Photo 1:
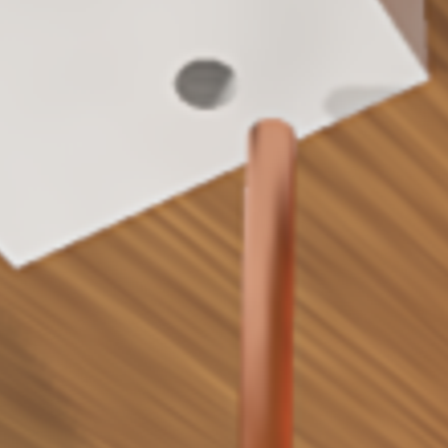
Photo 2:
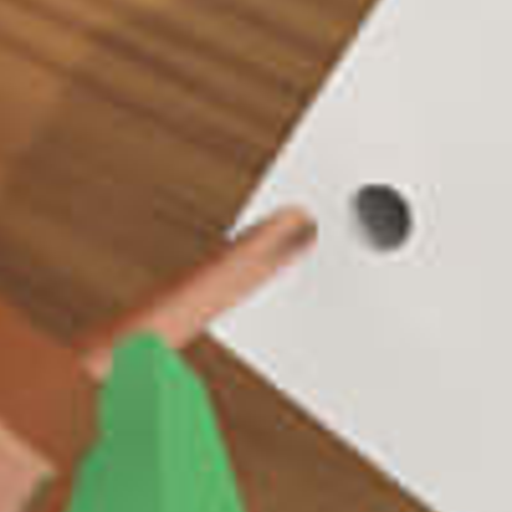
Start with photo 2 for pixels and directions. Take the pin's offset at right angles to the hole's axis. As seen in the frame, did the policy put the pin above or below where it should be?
Below
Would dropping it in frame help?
No
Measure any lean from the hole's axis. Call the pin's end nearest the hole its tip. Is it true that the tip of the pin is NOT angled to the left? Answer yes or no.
no
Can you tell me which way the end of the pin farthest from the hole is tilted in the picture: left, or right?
Right
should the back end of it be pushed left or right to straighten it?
left
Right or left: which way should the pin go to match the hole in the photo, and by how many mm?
Right, 5.5 mm
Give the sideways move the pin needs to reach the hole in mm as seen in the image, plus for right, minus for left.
+5.5 mm
